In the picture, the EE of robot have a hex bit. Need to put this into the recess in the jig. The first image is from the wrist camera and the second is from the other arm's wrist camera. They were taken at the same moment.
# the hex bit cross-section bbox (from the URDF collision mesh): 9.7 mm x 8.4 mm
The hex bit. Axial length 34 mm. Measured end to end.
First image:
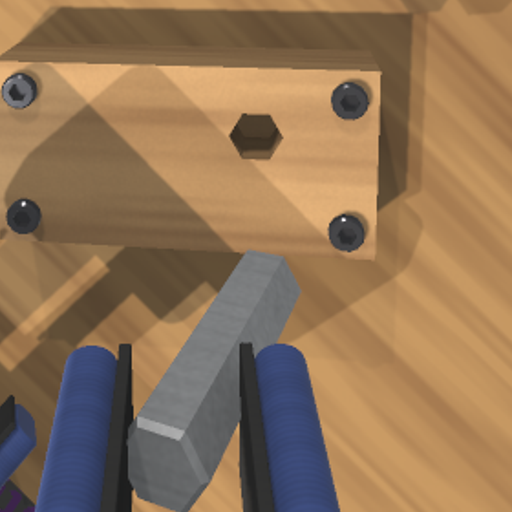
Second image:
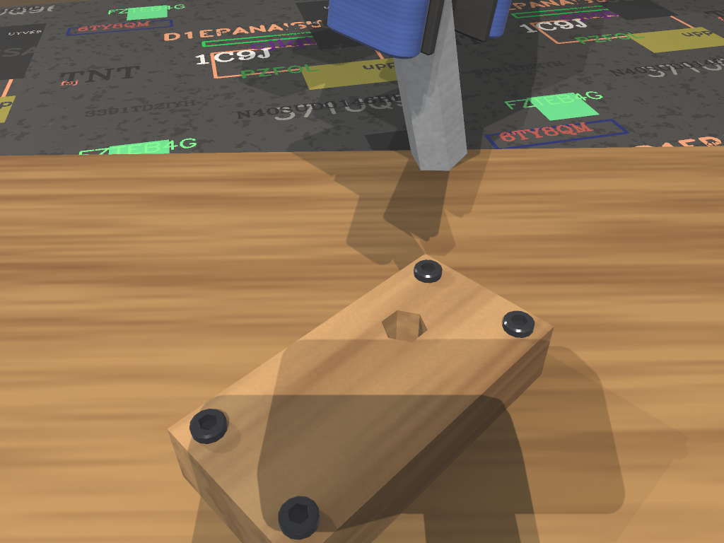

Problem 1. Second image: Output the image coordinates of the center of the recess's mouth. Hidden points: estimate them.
(404, 325)
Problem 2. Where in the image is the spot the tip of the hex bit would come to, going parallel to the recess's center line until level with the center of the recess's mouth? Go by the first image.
(268, 157)
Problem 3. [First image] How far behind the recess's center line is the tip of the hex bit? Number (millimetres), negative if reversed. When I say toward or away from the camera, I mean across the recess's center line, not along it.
3.9
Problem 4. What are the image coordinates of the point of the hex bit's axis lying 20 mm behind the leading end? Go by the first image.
(212, 375)
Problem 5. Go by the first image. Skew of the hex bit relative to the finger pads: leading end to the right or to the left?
right
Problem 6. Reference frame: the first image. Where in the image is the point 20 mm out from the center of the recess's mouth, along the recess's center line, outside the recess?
(253, 181)
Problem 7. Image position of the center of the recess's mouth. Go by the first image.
(255, 136)
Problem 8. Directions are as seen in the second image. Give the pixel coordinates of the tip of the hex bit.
(439, 155)
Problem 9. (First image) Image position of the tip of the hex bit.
(266, 280)
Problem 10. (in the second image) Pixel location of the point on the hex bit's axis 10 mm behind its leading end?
(432, 108)
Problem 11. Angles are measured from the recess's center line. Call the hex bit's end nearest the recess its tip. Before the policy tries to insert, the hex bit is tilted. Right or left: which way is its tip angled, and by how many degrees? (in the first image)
Right, 16 degrees
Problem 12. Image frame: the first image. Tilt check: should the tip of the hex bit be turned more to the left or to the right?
left
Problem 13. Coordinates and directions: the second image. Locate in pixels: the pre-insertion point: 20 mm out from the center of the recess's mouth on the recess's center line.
(408, 252)
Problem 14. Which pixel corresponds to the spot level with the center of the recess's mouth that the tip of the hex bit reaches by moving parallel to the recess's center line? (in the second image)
(425, 329)
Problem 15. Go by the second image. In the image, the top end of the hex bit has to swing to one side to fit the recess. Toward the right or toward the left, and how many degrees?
Toward the right, 10°
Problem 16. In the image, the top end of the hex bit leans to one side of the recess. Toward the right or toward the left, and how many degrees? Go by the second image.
Toward the left, 10°
